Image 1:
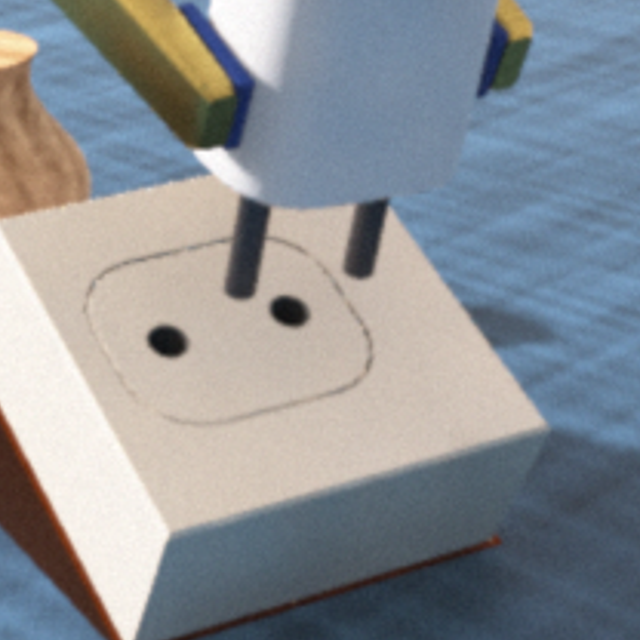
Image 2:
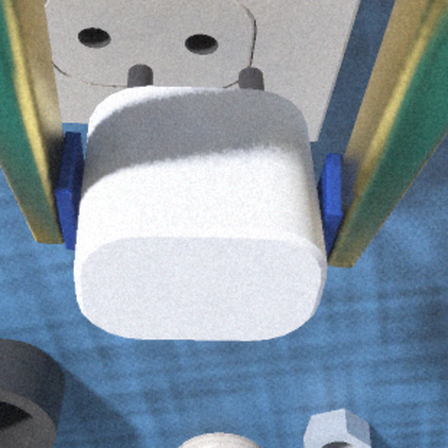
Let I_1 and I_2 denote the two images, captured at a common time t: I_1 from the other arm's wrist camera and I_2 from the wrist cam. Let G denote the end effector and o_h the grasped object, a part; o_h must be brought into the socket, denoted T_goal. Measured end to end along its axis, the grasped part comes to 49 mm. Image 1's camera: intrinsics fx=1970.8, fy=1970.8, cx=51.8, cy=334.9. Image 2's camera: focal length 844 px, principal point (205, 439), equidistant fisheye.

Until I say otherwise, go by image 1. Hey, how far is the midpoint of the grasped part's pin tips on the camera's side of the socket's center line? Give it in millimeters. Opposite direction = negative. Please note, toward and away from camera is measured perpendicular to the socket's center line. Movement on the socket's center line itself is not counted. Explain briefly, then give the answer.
Image 1: tip at (298, 283), socket at (229, 326)
Image 2: tip at (195, 73), socket at (147, 40)
Let g be the gap along the axis, d the offset away from image 1's camera, and s the offset to the right in image 1
s ≈ 7.0 mm
In image 1 it looks 8.4 mm out along the axis: 0.69 g + 0.72 d - 0.01 s = 8.4
In image 2 it looks 4.6 mm out along the axis: 0.77 g - 0.51 d + 0.38 s = 4.6
Solving: g = 6.3 mm, d = 5.7 mm
Answer: -5.7
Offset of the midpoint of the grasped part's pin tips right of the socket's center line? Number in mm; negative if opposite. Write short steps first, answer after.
Tip at (298, 283), socket at (229, 326)
Gap along the axis ≈ 6.3 mm
Pushed straight in, it lands at (287, 314)
Its miss has a component of 51.1 px right
Scale that way ≈ 7.35 px/mm
Offset = 51.1 / 7.35 = 7.0 mm
Answer: +7.0
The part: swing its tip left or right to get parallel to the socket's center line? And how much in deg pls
Left, 7 degrees
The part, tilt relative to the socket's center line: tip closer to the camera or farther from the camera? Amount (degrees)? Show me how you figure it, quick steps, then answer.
If it were straight, the part would be seen about 46° from end-on
It's seen about 60° from end-on
Its rear end leans 60 - 46 = 14° farther from the camera, so its tip points closer to the camera
Answer: Closer, 14 degrees
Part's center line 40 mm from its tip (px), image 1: (353, 8)
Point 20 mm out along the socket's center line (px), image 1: (263, 223)
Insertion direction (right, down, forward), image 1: [-0.15, 0.65, 0.74]
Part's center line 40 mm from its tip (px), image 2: (199, 242)
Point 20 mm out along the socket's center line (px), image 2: (135, 132)
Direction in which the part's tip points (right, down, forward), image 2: [-0.02, -0.88, 0.47]
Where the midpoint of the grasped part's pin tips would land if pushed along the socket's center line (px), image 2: (198, 45)
